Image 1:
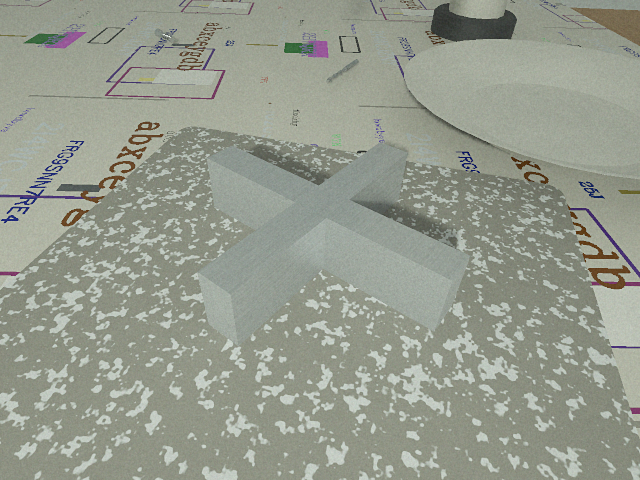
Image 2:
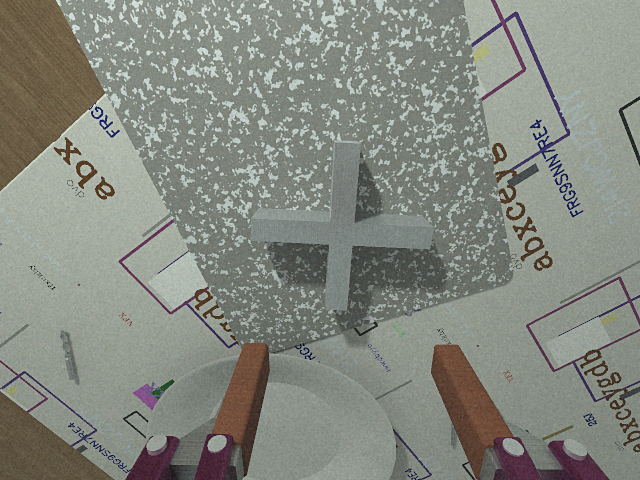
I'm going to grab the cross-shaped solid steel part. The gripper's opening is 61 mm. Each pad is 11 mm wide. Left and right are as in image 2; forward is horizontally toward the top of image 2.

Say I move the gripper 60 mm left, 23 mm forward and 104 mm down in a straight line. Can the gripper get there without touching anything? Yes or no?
Yes
